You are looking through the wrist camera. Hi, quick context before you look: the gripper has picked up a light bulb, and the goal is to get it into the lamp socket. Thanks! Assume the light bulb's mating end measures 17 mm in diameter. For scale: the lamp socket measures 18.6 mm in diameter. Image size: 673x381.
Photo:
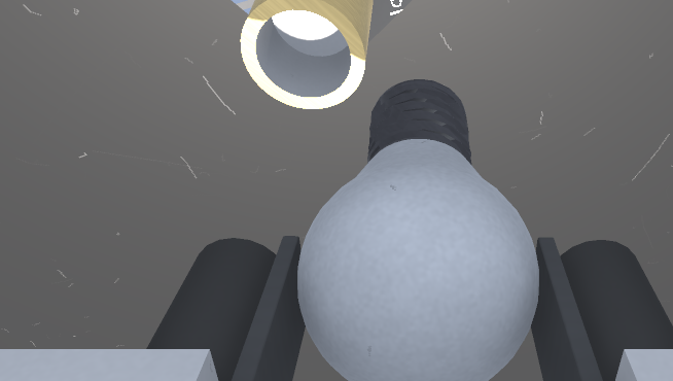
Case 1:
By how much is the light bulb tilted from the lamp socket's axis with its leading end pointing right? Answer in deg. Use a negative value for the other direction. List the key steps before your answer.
Leading end at [419, 120]
30 mm back along its center line: [418, 245]
If it were straight, that would be at [418, 245]
The difference has a component of 0.0 px right
At about 7.13 px/mm, that's 0.0 / 7.13 = 0.0 mm
Its tail end leans asin(0.0 / 30) = 0° that way
=> 0
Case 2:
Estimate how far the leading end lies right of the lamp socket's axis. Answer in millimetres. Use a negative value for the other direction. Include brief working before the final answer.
Leading end at [419, 120], lamp socket at [303, 56]
Gap along the axis ≈ 21.0 mm
Pushed straight in, it lands at [419, 58]
Its miss has a component of 115.3 px right
Scale that way ≈ 5.13 px/mm
Offset = 115.3 / 5.13 = 22.5 mm
=> 22.5
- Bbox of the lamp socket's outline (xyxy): [255, 10, 350, 97]
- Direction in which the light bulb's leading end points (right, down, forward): [-0.01, -0.74, 0.67]
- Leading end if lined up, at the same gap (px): [287, 118]
